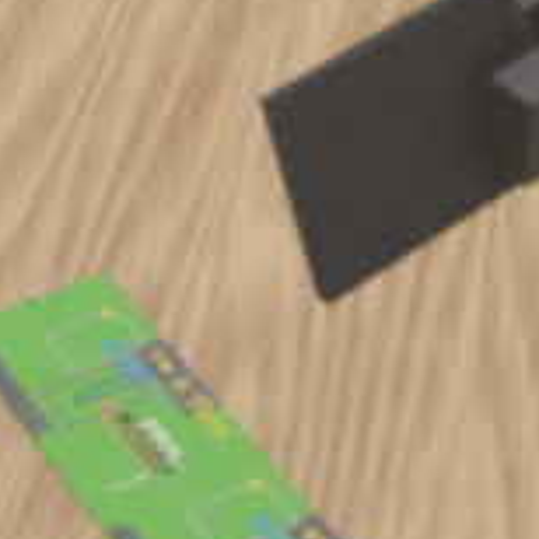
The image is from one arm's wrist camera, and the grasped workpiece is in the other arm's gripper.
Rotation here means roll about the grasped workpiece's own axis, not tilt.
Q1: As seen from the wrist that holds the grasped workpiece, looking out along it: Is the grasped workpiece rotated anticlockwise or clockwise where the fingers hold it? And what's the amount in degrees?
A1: clockwise, 17°
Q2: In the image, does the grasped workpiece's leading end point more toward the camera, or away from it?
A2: toward
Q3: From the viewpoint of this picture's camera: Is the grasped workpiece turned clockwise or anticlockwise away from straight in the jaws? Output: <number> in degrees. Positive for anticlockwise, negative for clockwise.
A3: 17
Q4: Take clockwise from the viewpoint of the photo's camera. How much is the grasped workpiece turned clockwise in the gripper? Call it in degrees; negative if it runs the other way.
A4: -17
